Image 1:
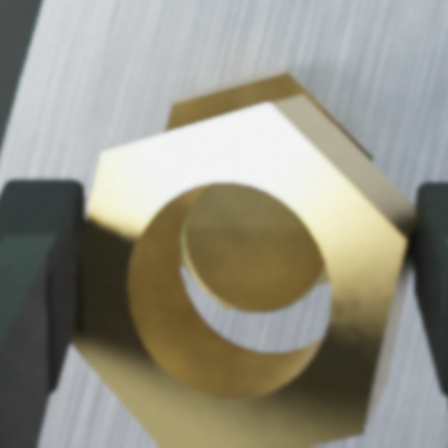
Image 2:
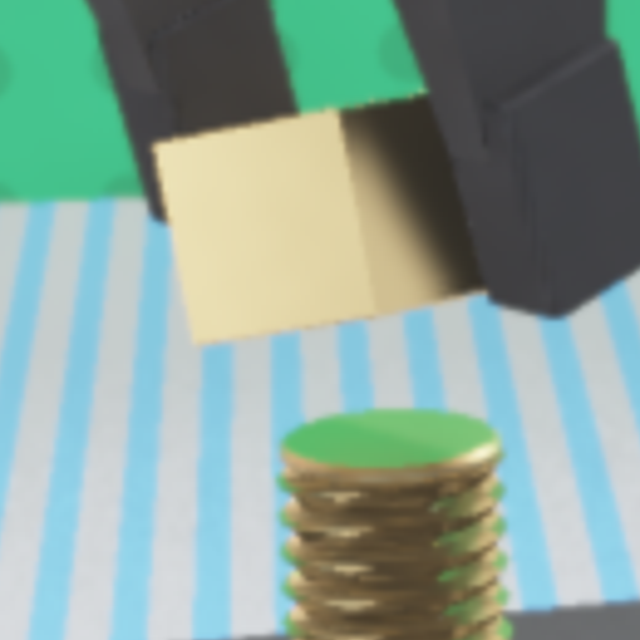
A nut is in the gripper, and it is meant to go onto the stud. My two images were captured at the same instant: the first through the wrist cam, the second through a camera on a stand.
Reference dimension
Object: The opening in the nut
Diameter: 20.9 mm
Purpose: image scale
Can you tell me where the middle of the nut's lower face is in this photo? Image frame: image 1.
(267, 255)

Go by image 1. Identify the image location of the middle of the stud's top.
(258, 234)

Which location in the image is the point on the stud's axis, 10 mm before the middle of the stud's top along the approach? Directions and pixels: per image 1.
(258, 251)

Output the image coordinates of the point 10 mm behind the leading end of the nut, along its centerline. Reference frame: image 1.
(245, 273)

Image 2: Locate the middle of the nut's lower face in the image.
(390, 304)

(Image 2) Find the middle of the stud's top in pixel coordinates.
(389, 437)

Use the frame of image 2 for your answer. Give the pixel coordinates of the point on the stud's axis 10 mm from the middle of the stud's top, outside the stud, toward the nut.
(384, 323)

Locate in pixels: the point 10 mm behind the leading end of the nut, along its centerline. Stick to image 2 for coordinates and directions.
(368, 188)

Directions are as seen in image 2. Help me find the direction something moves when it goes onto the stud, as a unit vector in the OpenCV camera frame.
[0.05, 0.95, 0.30]

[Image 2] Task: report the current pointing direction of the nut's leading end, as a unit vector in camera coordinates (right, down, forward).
[0.19, 0.98, 0.09]

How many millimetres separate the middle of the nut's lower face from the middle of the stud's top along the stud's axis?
12 mm

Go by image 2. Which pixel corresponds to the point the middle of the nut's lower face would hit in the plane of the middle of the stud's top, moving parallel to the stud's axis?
(396, 439)

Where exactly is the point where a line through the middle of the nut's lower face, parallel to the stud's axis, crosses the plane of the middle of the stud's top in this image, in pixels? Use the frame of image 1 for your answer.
(266, 235)

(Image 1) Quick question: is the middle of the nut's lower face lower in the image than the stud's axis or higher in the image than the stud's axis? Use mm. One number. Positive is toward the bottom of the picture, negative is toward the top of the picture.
0

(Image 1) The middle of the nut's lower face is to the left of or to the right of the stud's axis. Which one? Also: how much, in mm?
1 mm right

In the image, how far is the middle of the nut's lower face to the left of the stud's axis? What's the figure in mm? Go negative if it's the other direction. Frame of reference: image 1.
-1

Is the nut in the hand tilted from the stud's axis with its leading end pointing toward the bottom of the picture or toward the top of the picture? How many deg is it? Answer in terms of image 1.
1° down

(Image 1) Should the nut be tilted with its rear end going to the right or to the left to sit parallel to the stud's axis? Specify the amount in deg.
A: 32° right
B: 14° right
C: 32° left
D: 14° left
B

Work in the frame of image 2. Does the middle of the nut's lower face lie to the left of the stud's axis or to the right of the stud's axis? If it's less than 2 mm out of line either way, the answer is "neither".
neither

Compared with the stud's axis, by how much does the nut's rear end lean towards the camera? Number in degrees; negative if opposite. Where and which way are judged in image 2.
-12

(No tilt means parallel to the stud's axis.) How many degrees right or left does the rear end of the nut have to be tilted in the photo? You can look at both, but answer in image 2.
8° right.

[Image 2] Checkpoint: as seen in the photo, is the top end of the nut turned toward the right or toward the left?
left
